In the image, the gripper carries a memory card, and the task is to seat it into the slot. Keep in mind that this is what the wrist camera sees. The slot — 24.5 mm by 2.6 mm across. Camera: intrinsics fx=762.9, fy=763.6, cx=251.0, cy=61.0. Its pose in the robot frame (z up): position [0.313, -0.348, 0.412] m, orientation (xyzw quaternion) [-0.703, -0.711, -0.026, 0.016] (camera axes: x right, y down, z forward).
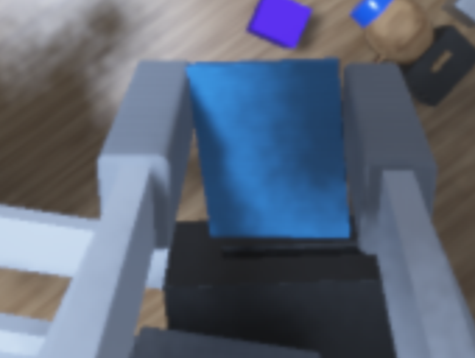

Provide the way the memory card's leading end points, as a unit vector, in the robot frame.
[0.93, 0.13, -0.35]
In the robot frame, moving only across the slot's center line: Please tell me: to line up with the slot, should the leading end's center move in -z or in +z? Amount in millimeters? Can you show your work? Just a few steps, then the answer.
Move right ≈ 1.9 mm, along [-0.04, 0.99, 0.10]
Move away from the camera ≈ 5.5 mm, along [-0.39, 0.07, -0.92]
z: 1.9 × 0.1 + 5.5 × -0.92 = -4.9 mm
Final answer: 4.9 mm -z
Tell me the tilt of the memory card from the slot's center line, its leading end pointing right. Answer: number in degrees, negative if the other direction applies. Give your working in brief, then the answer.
Leading end at (279, 233)
30 mm back along its center line: (262, 73)
If it were straight, that would be at (274, 75)
The difference has a component of 12.0 px left
At about 6.38 px/mm, that's 12.0 / 6.38 = 1.9 mm
Its tail end leans asin(1.9 / 30) = 4° that way, so its leading end points right
Final answer: 4
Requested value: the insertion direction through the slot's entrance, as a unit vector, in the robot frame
[0.92, 0.07, -0.38]
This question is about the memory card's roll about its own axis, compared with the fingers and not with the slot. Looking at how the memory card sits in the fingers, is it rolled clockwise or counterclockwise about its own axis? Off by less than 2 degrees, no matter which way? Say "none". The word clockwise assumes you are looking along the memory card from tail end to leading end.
clockwise
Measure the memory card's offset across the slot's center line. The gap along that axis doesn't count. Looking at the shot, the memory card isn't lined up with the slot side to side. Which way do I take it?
Right
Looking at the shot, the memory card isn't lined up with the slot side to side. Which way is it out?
Left
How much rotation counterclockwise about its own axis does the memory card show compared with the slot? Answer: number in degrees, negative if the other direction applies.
-10
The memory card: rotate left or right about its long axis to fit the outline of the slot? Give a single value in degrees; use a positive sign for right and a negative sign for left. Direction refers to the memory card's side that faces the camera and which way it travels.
10
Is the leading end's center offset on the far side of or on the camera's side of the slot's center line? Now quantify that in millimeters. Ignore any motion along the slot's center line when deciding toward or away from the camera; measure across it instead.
5.5 mm to the camera's side
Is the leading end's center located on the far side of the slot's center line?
no
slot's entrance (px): (290, 250)
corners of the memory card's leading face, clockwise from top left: (213, 229), (350, 231), (349, 238), (210, 236)
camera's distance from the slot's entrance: 14.4 cm
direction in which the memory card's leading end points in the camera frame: [0.10, 0.92, 0.37]
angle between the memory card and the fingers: 91 degrees
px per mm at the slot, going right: 5.5
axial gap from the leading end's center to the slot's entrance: 7.7 mm
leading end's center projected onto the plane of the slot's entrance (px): (280, 270)
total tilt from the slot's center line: 4 degrees
